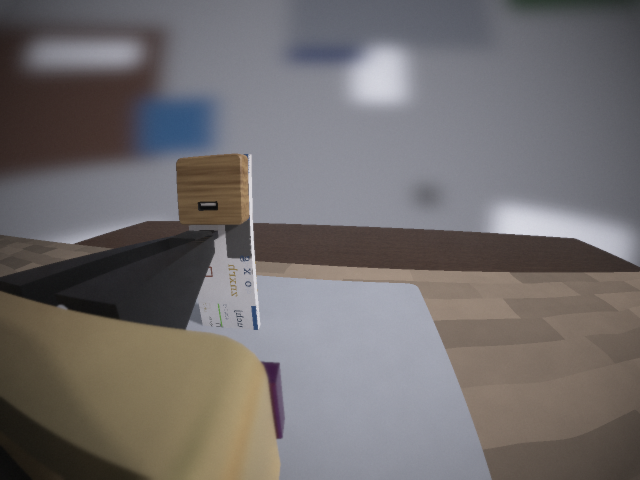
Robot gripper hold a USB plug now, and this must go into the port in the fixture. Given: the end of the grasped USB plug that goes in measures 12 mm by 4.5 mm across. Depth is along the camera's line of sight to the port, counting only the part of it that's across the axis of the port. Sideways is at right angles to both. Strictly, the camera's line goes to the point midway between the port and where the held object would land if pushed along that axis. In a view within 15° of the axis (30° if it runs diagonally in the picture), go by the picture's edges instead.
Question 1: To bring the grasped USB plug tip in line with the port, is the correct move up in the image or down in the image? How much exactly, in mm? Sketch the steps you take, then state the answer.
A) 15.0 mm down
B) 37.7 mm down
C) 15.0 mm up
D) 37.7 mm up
Leading end at (209, 233), port at (207, 206)
Gap along the axis ≈ 0.5 mm
Pushed straight in, it lands at (209, 233)
Its miss has a component of 25.9 px down in the image
Scale that way ≈ 1.73 px/mm
Offset = 25.9 / 1.73 = 15.0 mm
Final answer: C
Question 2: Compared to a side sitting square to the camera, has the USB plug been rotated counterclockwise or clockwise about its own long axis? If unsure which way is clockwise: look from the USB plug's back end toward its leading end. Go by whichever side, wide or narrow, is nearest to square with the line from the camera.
Clockwise
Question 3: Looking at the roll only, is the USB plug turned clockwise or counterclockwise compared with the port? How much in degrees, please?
0 deg
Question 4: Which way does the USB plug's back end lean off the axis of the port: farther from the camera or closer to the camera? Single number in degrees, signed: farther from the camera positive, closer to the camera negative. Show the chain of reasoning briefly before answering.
If it were straight, the USB plug would be seen about 27° from end-on
It's seen about 29° from end-on
Its back end leans 29 - 27 = 2° farther from the camera, so its leading end points closer to the camera
Final answer: 2
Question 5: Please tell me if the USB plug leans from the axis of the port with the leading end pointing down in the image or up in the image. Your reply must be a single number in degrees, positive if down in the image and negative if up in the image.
2
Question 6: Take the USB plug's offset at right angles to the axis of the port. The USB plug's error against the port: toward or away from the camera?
Away
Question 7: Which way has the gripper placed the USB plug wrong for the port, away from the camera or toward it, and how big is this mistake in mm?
Away from the camera, 5.9 mm.
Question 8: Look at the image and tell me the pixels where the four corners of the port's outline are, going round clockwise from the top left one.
(197, 201), (217, 201), (218, 210), (198, 210)
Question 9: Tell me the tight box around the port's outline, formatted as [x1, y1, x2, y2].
[197, 201, 218, 210]
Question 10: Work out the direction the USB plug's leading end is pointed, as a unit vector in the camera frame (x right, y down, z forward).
[0.07, -0.23, 0.97]
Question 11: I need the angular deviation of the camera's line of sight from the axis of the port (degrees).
25 deg
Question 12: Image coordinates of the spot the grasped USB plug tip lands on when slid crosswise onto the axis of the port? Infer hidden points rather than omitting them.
(207, 206)
